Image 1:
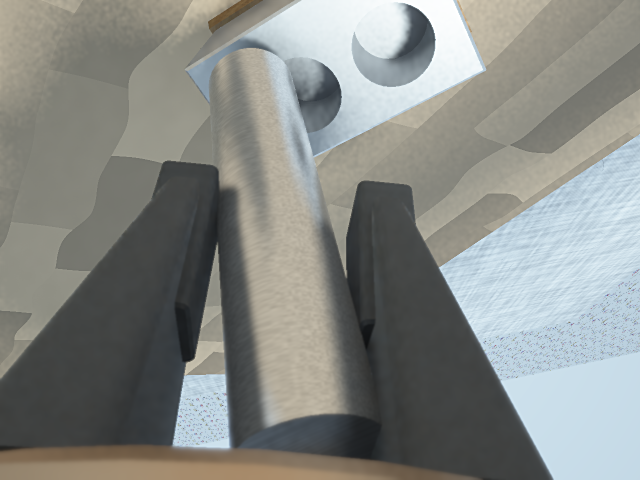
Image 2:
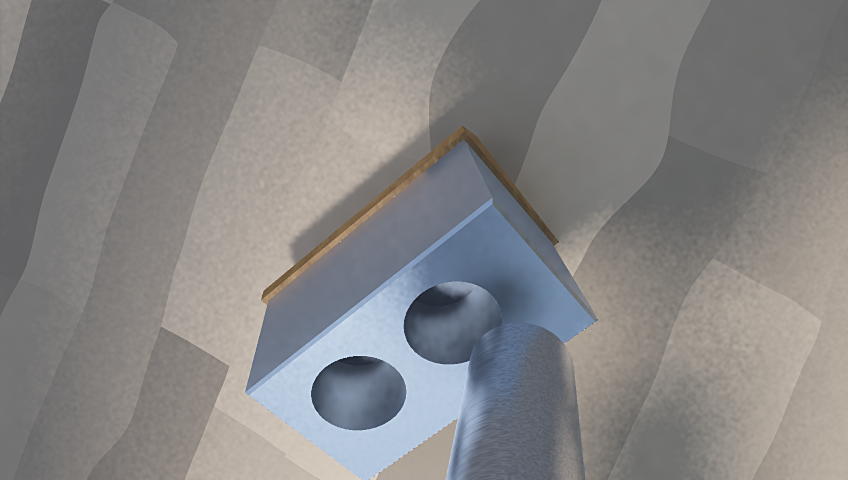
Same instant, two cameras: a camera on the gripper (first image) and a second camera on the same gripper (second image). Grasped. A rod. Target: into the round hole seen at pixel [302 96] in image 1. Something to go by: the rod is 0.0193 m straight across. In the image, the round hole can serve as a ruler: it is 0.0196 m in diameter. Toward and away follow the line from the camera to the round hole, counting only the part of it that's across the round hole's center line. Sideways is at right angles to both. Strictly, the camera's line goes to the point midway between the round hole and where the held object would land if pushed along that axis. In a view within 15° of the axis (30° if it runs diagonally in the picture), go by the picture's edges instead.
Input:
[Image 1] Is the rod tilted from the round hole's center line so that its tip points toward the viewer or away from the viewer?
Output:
Toward
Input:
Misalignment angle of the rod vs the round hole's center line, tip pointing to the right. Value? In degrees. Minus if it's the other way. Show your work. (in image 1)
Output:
Tip at (251, 88)
50 mm back along its center line: (275, 236)
If it were straight, that would be at (198, 199)
The difference has a component of 85.2 px to the right
At about 6.19 px/mm, that's 85.2 / 6.19 = 13.8 mm
Its back end leans asin(13.8 / 50) = 16° that way, so its tip points to the left
So: -16
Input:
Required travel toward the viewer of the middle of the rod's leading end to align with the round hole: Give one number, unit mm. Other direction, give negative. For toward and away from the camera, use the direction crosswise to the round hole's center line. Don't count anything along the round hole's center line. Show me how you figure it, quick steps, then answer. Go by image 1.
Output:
Image 1: tip at (251, 88), round hole at (302, 96)
Image 2: tip at (520, 369), round hole at (453, 324)
Let g be the gap along the axis, d the offset away from image 1's camera, and s the offset to the right in image 1
s ≈ -12.0 mm
In image 1 it looks 1.3 mm out along the axis: 0.37 g + 0.92 d + 0.1 s = 1.3
In image 2 it looks 10.8 mm out along the axis: 0.57 g - 0.75 d - 0.33 s = 10.8
Solving: g = 10.2 mm, d = -1.4 mm
So: -1.4
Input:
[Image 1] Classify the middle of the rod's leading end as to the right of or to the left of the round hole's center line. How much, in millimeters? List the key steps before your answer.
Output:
Tip at (251, 88), round hole at (302, 96)
Gap along the axis ≈ 10.2 mm
Pushed straight in, it lands at (258, 73)
Its miss has a component of 49.4 px to the left
Scale that way ≈ 4.11 px/mm
Offset = 49.4 / 4.11 = 12.0 mm
So: Left, 12.0 mm
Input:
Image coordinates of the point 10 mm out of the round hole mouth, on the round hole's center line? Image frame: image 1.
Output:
(298, 112)
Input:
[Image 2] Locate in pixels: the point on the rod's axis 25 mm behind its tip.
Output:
(516, 456)
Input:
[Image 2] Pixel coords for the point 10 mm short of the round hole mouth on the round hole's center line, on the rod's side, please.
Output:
(460, 355)
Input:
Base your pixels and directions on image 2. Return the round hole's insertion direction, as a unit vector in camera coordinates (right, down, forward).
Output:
[-0.09, -0.44, 0.89]
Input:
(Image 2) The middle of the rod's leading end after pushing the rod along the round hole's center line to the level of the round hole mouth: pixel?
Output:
(509, 337)
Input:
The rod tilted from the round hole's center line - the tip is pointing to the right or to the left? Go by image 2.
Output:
Right
